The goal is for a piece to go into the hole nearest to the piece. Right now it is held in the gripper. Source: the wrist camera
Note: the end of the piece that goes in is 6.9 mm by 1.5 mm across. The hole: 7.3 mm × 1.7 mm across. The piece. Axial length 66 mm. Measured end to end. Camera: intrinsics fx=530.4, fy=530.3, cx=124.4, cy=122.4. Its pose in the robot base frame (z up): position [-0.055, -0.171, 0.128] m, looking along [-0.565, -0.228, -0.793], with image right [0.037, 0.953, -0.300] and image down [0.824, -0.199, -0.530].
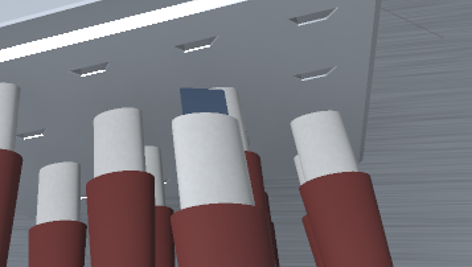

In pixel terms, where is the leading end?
(200, 91)
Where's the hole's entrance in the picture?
(196, 45)
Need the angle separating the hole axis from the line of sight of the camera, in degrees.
48 deg
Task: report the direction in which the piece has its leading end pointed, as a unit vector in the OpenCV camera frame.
[-0.04, -0.83, 0.56]
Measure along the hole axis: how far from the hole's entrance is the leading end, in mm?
11.5 mm
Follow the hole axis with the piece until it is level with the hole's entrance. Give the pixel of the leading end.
(192, 35)
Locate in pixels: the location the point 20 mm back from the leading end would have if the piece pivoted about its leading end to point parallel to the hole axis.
(218, 213)
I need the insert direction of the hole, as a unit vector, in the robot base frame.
[-1.00, 0.00, 0.00]
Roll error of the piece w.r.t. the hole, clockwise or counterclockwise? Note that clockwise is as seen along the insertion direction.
Clockwise
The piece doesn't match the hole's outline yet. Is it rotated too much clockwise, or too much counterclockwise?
It's rotated too much clockwise.
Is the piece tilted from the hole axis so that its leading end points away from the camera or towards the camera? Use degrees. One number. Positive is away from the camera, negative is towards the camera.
-1
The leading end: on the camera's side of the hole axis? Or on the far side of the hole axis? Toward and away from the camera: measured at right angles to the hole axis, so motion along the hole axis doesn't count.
Camera's side
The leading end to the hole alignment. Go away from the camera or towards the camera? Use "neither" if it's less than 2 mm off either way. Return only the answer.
Away
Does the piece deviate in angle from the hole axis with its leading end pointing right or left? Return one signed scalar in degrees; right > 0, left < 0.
0
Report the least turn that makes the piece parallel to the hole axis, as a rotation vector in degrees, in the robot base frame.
[0, -1, 0]
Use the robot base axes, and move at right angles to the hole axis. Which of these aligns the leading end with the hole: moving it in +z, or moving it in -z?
-z
